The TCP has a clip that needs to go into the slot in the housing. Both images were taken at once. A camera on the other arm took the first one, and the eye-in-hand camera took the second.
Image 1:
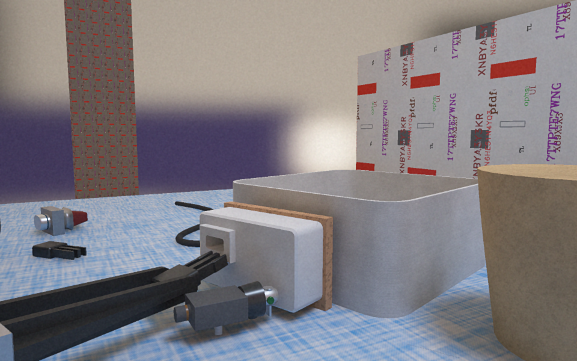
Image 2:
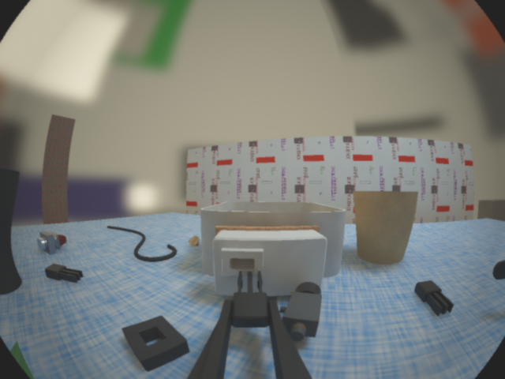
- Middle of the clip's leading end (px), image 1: (219, 257)
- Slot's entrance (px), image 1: (214, 243)
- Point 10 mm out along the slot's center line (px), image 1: (202, 246)
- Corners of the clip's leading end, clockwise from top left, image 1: (210, 250), (226, 254), (228, 265), (212, 260)
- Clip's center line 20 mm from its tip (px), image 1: (195, 271)
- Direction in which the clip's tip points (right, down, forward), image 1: [0.62, -0.27, 0.74]
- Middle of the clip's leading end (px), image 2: (249, 274)
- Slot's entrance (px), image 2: (242, 264)
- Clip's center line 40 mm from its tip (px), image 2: (250, 316)
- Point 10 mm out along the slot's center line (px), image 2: (241, 269)
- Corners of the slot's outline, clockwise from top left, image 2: (229, 258), (254, 258), (254, 269), (229, 269)
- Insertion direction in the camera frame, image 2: [-0.01, 0.01, 1.00]
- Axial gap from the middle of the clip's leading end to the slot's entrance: 1 mm
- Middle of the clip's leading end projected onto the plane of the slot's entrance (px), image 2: (249, 274)
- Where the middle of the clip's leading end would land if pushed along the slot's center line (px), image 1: (220, 257)

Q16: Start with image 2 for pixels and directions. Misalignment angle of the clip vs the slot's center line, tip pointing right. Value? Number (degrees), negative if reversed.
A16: -1

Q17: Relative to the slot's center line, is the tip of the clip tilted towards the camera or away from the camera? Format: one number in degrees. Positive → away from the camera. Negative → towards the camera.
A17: -11

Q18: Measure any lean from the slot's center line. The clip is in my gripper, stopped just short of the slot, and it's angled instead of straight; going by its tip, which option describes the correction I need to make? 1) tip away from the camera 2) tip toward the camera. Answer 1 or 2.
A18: 1

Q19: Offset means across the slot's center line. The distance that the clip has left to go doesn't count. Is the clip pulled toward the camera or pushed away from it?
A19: pushed

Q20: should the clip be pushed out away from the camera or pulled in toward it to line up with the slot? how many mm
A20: pulled in toward the camera, 8 mm

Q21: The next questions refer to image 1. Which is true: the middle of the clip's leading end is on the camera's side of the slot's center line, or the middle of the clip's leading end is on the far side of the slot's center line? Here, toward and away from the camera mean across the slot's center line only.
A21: Camera's side

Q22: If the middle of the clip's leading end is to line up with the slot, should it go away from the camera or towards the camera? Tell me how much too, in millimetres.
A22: Away, 2 mm
